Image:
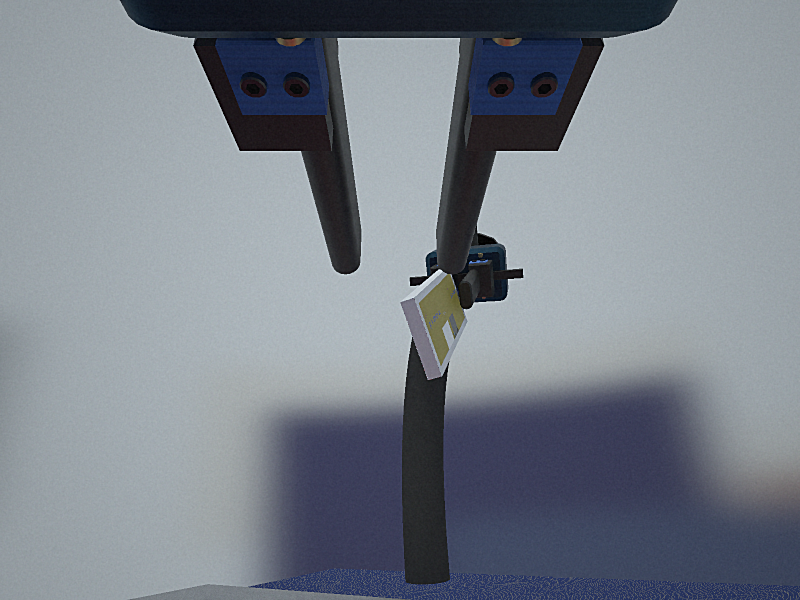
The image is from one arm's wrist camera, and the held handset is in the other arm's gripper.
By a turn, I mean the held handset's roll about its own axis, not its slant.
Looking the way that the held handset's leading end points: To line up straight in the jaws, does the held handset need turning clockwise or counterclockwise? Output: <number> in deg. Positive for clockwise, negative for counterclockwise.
-14
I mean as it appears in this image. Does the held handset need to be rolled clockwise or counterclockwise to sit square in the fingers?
clockwise
